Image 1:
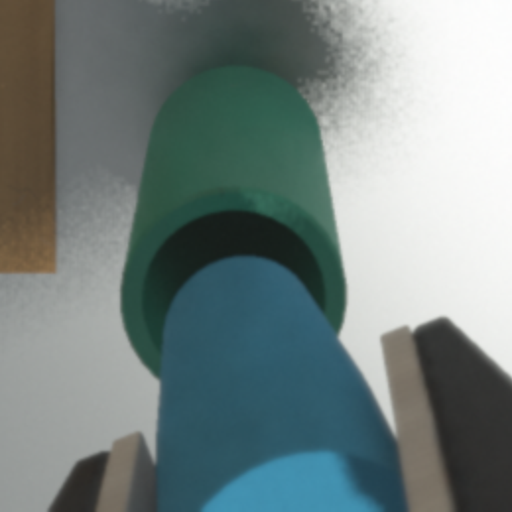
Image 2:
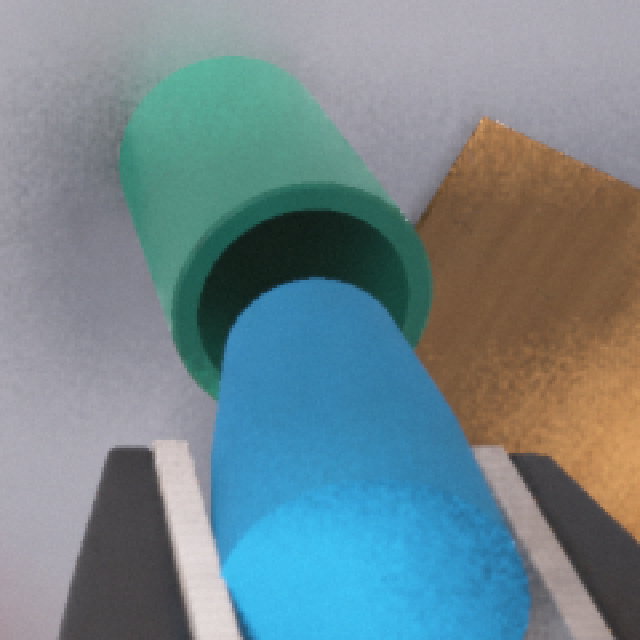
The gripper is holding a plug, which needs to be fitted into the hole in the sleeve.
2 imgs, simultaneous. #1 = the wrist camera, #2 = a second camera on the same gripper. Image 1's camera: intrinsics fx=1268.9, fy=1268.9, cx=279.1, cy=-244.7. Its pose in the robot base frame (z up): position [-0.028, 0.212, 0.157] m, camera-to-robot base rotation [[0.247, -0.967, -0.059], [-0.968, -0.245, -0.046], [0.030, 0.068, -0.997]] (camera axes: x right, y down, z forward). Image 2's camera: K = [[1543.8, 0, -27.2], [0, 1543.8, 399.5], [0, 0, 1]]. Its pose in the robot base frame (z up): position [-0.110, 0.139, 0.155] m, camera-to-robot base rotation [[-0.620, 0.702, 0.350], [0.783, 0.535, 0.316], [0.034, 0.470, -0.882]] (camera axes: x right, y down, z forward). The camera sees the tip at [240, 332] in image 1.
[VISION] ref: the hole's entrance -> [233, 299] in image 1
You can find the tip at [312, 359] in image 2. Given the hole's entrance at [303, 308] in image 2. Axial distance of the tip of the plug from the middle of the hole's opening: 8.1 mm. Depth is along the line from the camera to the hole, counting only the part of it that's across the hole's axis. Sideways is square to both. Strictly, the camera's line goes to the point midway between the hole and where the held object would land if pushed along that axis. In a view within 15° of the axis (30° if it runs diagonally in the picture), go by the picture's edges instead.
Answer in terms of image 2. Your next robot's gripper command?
Tilt the plug's back end 6° to the right and 4° further from the camera, pivoting on its tip. Shift the plug 1.2 mm to the right. Then slide it straight in.
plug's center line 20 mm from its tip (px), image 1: [273, 459]
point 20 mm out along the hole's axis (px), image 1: [232, 421]
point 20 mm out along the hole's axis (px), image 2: [364, 423]
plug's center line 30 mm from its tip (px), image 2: [358, 566]
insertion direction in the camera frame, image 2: [-0.03, -0.47, 0.88]
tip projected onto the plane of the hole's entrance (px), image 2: [290, 316]
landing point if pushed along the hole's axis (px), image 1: [240, 288]
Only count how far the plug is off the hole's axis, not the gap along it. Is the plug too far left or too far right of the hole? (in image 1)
right
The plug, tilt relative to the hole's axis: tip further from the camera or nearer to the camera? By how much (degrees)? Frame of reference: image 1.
further, 2°
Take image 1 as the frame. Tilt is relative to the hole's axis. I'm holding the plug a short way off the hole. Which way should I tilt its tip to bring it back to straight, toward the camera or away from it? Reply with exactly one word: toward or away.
toward
